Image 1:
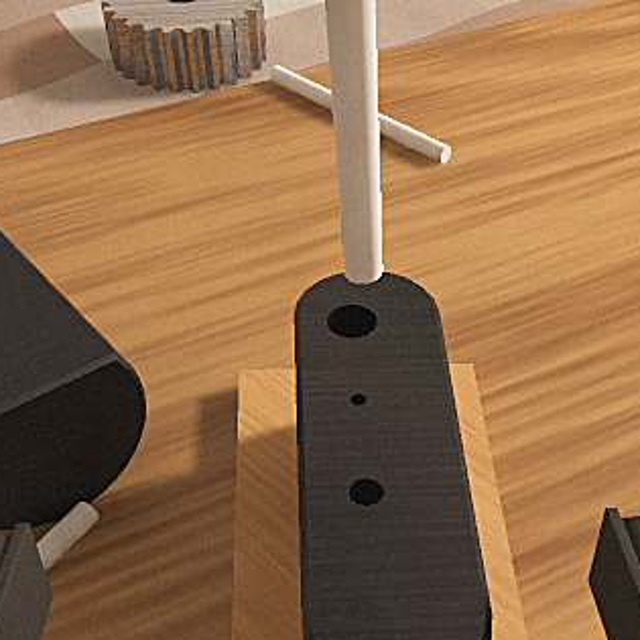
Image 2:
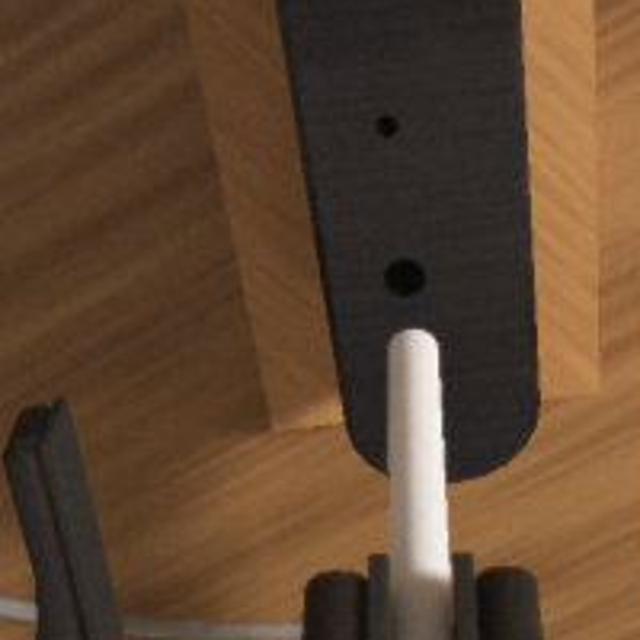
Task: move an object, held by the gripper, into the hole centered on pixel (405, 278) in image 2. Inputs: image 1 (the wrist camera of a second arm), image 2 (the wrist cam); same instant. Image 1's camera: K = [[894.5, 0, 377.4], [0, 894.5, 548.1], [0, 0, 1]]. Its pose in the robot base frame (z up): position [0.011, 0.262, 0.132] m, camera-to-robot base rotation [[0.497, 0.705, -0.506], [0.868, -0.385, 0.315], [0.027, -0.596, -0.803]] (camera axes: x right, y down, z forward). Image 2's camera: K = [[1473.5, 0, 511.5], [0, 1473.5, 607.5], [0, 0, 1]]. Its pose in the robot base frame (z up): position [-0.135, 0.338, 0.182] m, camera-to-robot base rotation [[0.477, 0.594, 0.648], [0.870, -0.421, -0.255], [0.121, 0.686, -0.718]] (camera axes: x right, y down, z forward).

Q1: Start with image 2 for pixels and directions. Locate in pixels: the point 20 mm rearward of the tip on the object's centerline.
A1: (417, 487)
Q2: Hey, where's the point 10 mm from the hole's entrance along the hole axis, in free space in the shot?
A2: (411, 327)
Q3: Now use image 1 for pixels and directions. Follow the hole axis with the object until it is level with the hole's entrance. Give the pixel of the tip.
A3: (360, 440)
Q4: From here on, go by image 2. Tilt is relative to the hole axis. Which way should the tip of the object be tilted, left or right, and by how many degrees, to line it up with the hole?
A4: Left, 3 degrees
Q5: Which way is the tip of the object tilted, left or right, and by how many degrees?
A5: Right, 3 degrees
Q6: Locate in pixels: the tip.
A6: (413, 350)
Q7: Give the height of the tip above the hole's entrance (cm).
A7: 2.86
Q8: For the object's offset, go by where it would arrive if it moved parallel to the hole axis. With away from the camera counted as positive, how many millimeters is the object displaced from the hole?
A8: -9.6 mm
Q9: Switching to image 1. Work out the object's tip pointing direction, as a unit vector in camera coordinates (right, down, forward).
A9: [0.03, 0.59, 0.81]
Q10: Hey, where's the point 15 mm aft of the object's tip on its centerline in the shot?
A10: (357, 150)
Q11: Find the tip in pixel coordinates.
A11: (363, 271)
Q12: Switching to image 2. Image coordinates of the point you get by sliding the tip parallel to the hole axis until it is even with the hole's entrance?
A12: (393, 199)
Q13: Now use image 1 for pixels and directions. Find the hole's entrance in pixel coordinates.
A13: (366, 492)
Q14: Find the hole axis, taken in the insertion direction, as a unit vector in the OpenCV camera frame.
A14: [-0.03, 0.60, 0.80]
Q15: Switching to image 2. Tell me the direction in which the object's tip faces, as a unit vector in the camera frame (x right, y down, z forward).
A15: [-0.07, -0.69, 0.72]
